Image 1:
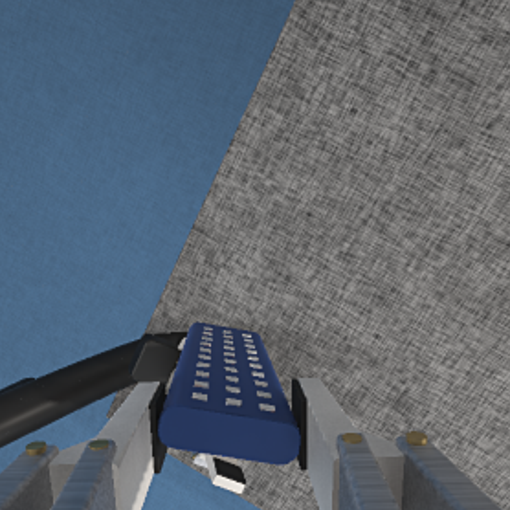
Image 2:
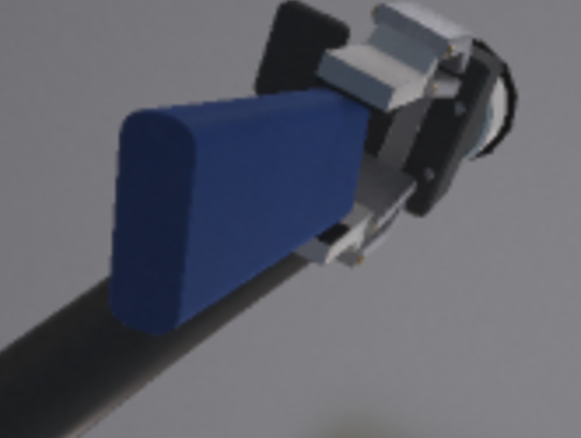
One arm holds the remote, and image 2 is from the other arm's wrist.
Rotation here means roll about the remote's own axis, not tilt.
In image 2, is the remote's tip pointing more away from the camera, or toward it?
Toward

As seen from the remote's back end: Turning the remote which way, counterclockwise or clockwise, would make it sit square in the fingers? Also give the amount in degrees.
12° counterclockwise
